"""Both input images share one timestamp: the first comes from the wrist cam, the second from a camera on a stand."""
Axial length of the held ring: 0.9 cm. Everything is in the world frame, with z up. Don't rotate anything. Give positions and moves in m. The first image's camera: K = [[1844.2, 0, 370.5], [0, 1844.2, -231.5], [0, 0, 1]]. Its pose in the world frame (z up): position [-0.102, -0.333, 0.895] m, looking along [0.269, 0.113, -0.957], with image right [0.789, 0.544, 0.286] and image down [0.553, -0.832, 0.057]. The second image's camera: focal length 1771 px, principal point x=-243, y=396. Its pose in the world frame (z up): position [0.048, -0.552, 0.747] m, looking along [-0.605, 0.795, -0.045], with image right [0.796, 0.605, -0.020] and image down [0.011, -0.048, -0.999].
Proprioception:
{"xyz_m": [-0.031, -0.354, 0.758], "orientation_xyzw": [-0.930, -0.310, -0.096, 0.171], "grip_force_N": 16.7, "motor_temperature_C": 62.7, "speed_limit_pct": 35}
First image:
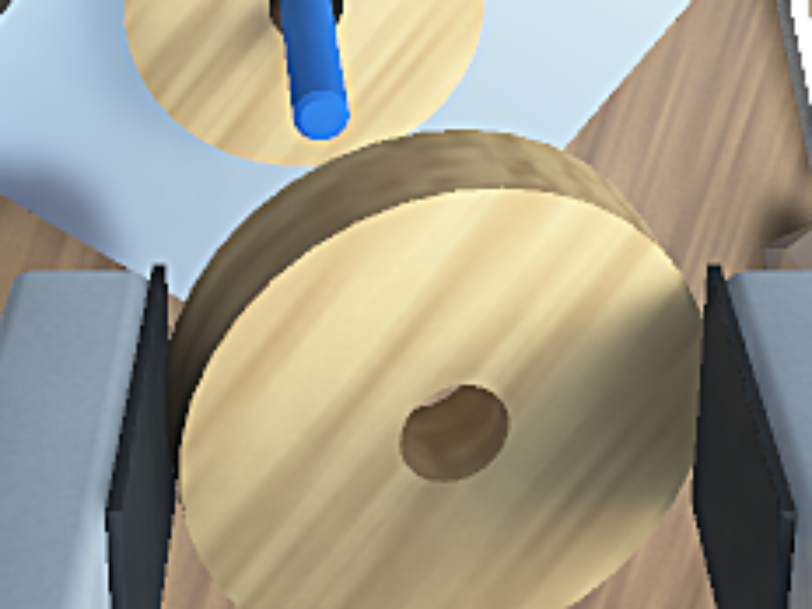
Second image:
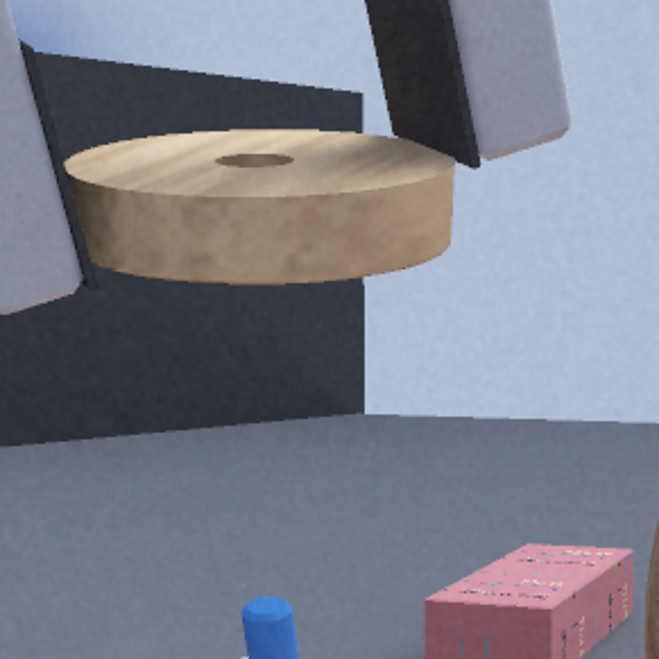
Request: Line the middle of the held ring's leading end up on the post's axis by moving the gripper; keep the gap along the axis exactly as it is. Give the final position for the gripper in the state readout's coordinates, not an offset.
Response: [-0.033, -0.359, 0.756]
